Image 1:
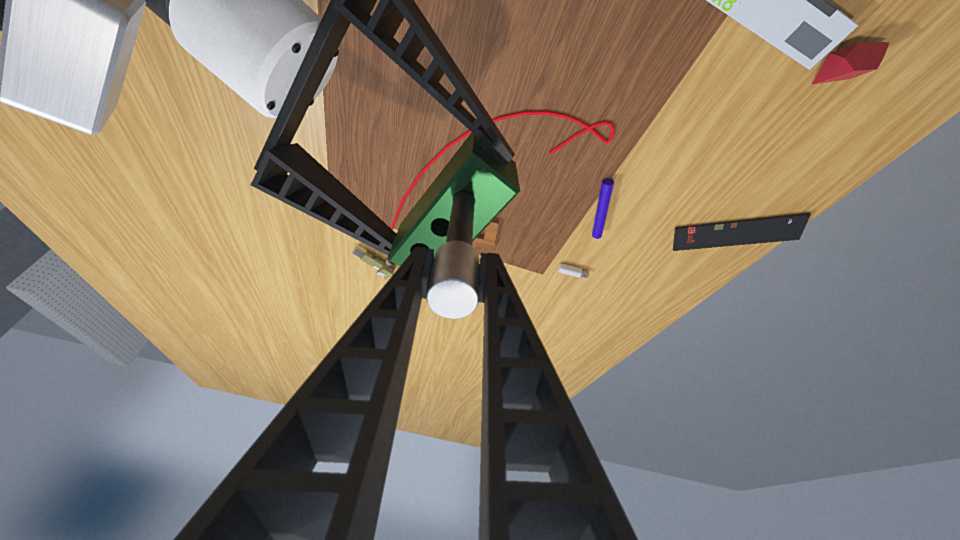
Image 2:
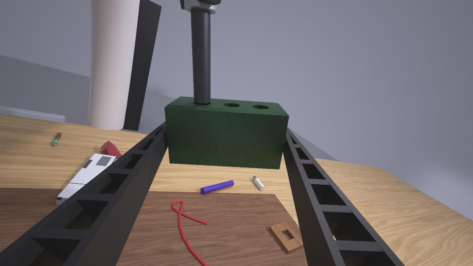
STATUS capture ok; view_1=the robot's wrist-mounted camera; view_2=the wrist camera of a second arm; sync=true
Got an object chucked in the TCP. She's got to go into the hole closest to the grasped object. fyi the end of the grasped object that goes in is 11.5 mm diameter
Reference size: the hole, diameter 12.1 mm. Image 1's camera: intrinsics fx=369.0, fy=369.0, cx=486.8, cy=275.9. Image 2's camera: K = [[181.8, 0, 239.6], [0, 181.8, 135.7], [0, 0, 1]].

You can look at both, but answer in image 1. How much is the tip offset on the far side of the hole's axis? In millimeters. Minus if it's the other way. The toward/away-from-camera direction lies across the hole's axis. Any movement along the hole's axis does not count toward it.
0
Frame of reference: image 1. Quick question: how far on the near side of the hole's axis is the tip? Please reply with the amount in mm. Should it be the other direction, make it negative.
0
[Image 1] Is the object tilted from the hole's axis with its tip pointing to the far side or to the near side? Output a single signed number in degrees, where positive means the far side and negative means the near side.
0
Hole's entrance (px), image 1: [464, 200]
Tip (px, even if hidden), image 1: [464, 201]
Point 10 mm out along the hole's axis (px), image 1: [462, 209]
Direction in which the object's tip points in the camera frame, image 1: [0.00, -0.60, 0.80]
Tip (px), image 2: [202, 102]
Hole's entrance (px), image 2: [202, 103]
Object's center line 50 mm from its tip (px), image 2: [200, 20]
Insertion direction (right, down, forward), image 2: [-0.07, 0.92, 0.39]
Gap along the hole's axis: 0 mm
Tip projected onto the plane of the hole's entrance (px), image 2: [202, 103]
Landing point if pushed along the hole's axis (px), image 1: [464, 200]
